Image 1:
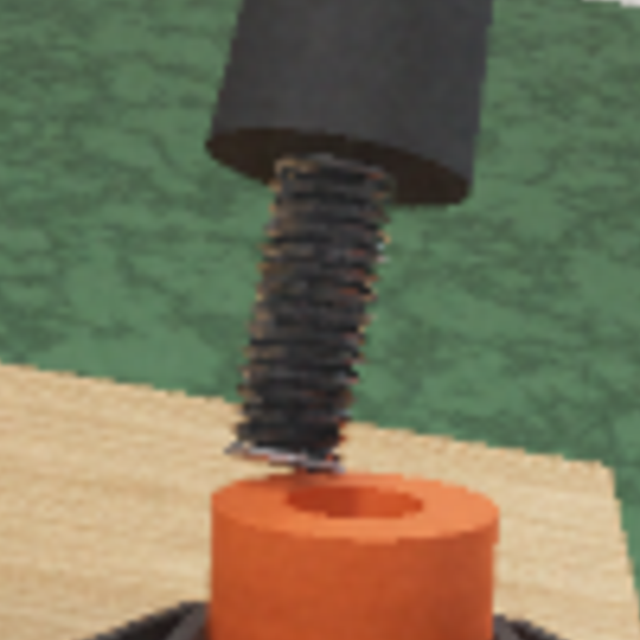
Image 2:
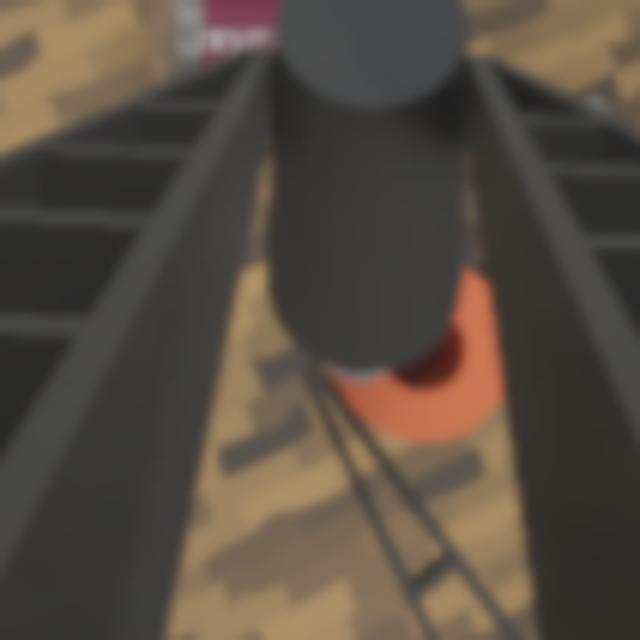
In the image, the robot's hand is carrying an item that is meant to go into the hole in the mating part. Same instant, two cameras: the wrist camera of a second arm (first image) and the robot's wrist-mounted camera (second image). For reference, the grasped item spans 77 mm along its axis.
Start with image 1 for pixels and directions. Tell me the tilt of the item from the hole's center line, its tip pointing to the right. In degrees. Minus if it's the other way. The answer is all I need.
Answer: -8
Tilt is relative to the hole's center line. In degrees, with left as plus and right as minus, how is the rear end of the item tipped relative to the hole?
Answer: -8°
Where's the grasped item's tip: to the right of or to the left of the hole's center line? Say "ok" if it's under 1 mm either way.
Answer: Left
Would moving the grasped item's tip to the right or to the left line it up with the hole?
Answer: Right
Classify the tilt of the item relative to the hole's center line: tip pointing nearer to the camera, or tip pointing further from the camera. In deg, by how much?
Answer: Nearer, 15 degrees
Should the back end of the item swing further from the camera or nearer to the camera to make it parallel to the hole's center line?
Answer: Nearer
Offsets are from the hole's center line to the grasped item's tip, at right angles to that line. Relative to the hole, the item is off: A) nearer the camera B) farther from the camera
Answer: B
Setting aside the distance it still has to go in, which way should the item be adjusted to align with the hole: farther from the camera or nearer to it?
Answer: Nearer
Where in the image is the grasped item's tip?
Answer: x=283, y=465
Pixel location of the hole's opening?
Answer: x=354, y=502
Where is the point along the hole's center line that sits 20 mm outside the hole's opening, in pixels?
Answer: x=365, y=230
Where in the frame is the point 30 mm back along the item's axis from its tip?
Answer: x=353, y=88
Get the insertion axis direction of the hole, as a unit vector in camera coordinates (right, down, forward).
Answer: [-0.02, 0.97, 0.24]
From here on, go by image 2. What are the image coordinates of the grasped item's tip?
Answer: x=361, y=342
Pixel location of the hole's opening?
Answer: x=422, y=347
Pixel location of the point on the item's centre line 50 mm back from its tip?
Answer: x=367, y=168
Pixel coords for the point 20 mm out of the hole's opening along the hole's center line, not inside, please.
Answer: x=443, y=346
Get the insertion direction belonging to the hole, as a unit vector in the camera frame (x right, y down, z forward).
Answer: [-0.01, 0.27, 0.96]
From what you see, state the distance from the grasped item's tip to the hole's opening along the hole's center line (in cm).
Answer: 0.2 cm
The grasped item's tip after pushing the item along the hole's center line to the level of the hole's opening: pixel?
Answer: x=360, y=342
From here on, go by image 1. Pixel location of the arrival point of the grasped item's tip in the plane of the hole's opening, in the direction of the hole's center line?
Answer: x=283, y=484
